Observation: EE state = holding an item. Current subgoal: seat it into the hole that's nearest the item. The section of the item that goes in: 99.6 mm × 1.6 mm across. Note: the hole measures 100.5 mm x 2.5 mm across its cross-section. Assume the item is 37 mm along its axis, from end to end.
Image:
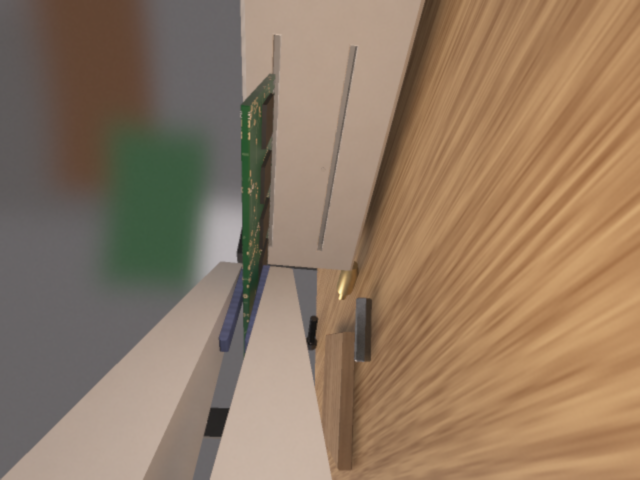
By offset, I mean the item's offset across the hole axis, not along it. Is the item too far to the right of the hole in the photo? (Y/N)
Y
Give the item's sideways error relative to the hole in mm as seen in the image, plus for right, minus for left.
+2.6 mm
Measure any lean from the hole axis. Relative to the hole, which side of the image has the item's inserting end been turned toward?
Right
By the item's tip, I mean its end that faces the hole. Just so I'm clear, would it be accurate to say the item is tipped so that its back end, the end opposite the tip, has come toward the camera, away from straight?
Yes
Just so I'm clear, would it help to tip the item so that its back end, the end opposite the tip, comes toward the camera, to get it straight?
No
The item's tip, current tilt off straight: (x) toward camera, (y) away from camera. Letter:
y
